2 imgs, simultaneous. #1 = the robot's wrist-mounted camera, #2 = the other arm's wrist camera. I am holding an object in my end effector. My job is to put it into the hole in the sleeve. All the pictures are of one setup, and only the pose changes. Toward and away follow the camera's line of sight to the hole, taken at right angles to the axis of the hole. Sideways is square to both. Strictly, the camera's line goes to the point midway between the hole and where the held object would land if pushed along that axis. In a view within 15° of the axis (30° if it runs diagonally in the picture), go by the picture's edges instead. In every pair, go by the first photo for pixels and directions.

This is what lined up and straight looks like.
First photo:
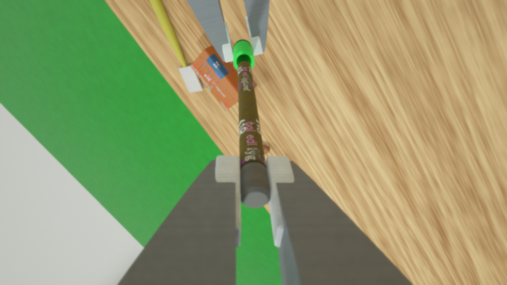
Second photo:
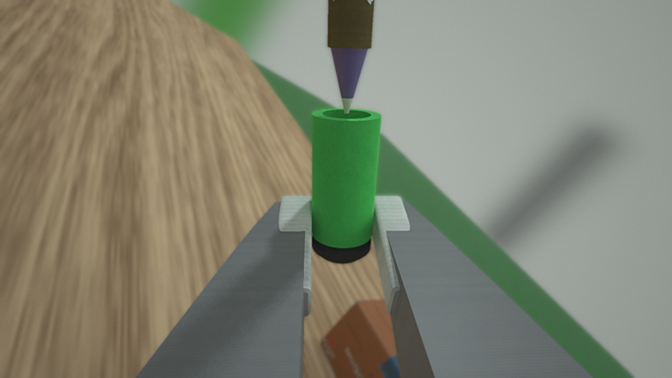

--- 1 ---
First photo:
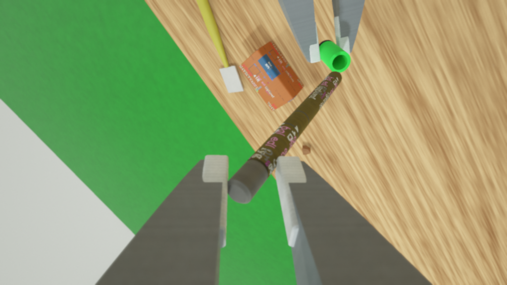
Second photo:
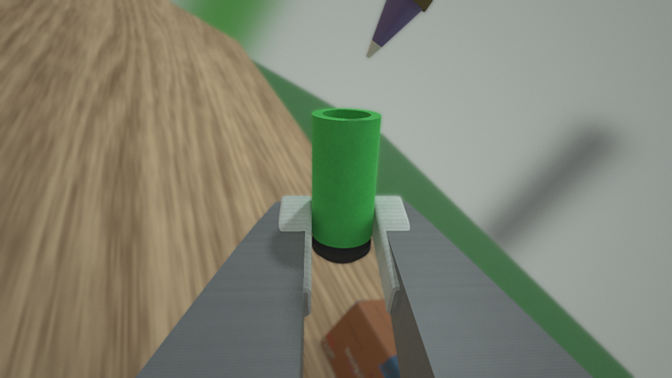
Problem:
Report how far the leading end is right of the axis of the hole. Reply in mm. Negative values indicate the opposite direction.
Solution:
-3.4

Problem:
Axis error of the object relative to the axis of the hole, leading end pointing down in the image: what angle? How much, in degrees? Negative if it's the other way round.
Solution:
1

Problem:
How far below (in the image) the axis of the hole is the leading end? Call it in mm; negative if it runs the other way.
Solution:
2.9

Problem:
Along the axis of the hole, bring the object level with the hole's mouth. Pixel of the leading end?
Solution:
(334, 66)

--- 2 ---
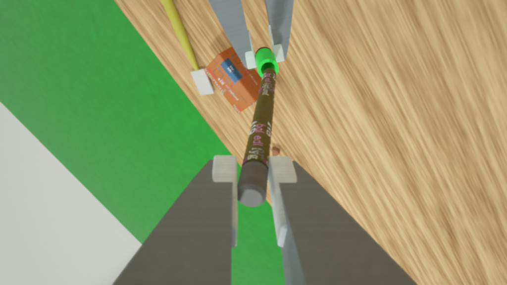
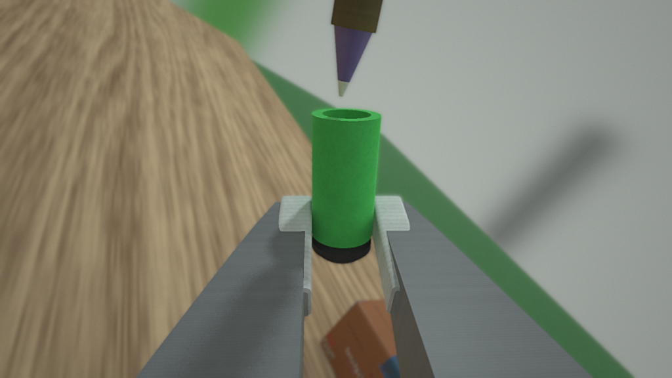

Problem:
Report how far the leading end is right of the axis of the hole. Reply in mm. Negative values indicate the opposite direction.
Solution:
1.5

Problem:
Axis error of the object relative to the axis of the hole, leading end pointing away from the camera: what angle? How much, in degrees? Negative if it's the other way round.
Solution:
6

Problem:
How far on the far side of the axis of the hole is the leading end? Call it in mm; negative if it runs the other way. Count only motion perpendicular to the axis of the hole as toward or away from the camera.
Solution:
-0.8

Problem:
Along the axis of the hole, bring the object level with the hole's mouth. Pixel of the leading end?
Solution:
(269, 67)

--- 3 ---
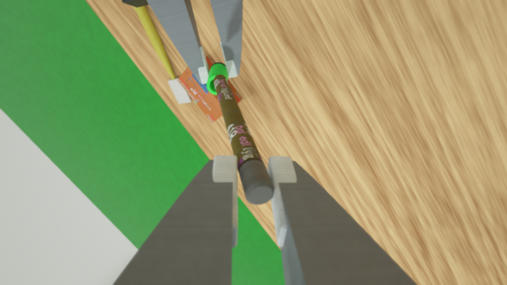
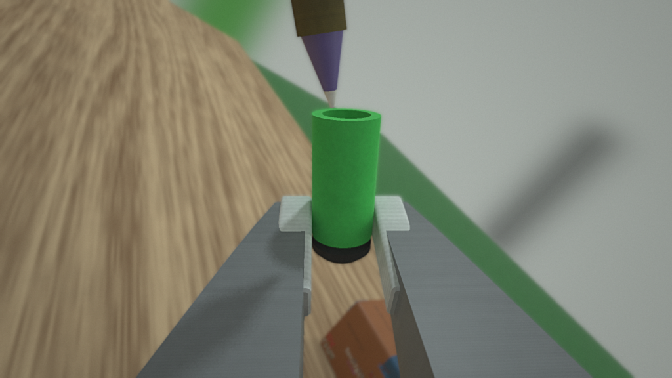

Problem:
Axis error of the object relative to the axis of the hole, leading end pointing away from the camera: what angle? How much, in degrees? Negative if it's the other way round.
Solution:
6

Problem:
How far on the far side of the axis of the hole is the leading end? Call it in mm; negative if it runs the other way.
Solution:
-7.9

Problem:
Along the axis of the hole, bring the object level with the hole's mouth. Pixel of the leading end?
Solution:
(218, 74)

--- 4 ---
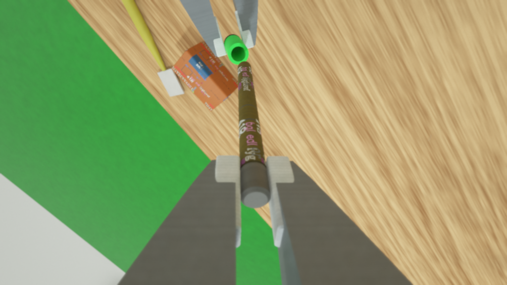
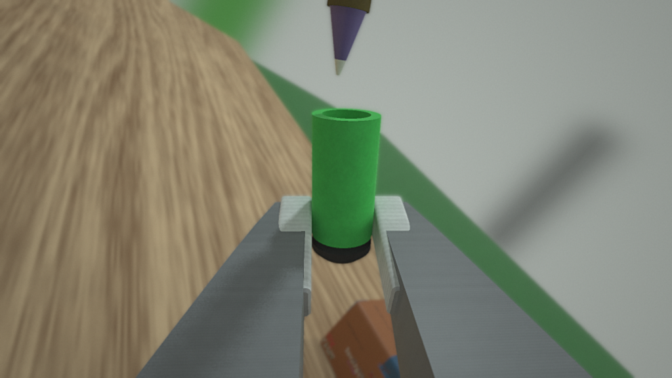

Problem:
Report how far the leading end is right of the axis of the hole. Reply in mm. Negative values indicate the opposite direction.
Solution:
0.7

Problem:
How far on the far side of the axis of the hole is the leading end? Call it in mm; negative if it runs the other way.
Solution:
4.2

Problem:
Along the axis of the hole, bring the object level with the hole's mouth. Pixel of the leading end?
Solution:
(242, 59)

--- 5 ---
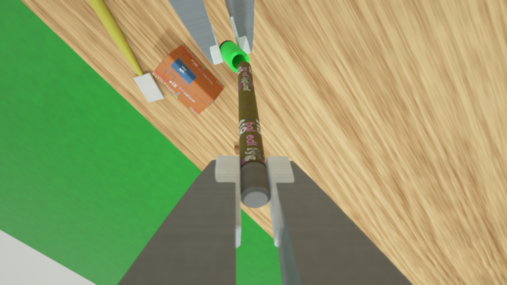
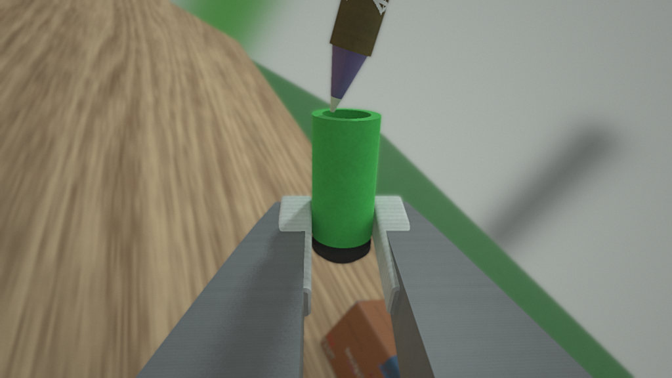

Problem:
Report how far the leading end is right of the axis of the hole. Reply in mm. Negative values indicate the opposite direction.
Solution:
3.0

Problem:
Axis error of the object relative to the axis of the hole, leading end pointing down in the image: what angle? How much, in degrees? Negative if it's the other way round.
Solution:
0

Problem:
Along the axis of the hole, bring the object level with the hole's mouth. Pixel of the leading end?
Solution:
(243, 61)
